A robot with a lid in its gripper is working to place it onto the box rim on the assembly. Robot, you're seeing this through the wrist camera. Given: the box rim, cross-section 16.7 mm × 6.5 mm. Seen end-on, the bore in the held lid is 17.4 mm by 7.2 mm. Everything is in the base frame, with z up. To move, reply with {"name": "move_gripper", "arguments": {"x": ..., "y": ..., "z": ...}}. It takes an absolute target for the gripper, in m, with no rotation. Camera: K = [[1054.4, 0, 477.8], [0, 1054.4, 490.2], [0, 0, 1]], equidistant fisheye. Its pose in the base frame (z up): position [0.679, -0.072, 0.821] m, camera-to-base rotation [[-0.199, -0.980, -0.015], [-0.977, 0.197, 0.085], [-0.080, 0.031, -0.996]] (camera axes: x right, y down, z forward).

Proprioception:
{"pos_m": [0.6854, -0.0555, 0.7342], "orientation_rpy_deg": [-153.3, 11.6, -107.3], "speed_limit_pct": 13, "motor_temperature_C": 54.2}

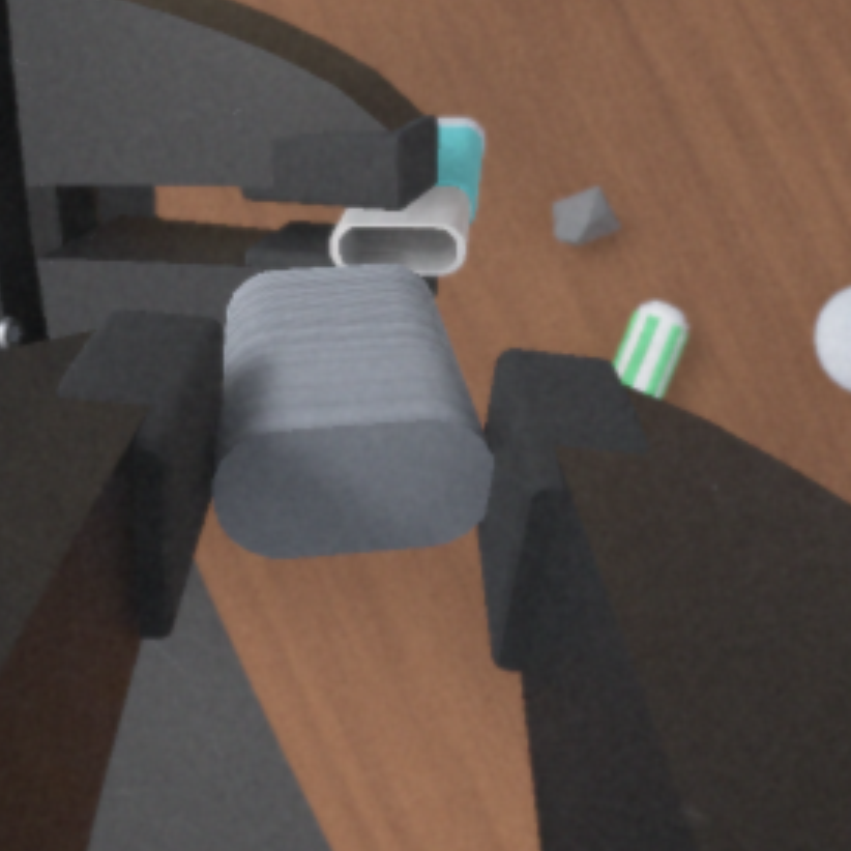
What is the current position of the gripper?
[0.6854, -0.0555, 0.7342]
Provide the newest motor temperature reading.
54.2 C
